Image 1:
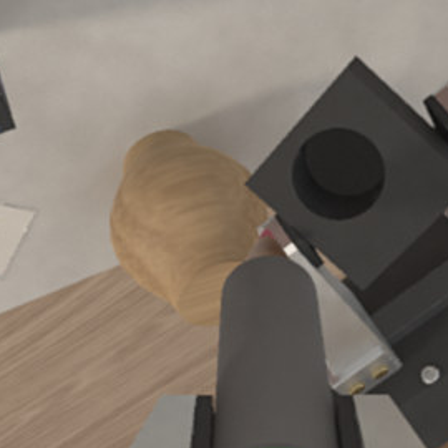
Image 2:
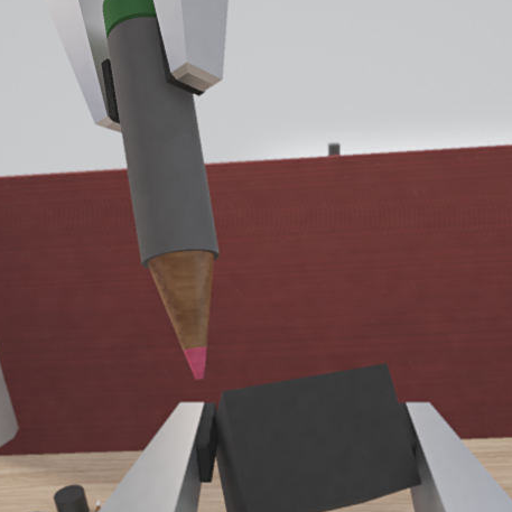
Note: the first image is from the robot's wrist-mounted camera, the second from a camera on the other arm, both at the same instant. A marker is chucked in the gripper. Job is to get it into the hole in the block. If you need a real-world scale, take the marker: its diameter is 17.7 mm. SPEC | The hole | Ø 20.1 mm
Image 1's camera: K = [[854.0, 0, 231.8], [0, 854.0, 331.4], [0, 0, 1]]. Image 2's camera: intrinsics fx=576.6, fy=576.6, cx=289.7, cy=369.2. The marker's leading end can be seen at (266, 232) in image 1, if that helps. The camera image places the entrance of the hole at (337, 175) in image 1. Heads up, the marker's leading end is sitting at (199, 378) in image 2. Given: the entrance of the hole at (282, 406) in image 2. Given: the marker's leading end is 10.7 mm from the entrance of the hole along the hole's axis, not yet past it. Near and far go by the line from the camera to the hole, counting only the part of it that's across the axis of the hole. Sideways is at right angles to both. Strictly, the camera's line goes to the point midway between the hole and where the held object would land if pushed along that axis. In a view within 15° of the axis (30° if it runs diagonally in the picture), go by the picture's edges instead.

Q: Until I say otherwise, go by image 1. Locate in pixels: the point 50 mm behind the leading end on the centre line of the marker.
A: (271, 366)

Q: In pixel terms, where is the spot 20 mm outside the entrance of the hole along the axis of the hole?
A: (327, 198)

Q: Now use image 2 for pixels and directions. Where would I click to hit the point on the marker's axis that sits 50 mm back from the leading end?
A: (166, 166)

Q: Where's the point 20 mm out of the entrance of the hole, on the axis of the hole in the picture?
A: (264, 325)

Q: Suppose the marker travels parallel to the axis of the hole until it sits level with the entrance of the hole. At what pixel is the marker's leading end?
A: (208, 423)

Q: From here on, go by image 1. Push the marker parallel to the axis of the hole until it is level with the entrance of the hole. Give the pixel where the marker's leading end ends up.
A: (275, 219)

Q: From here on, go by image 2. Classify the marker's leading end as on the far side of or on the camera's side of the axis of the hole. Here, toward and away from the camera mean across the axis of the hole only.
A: far side

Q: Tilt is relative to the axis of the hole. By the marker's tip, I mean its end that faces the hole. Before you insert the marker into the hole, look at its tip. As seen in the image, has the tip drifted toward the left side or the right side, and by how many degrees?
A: The left side, 3 degrees

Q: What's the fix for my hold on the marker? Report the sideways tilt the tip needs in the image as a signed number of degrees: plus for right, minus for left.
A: 3°

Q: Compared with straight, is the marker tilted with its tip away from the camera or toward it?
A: It's tilted with its tip away from the camera.

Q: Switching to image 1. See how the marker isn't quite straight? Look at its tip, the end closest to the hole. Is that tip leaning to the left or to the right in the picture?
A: Left

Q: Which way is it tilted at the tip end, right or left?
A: left
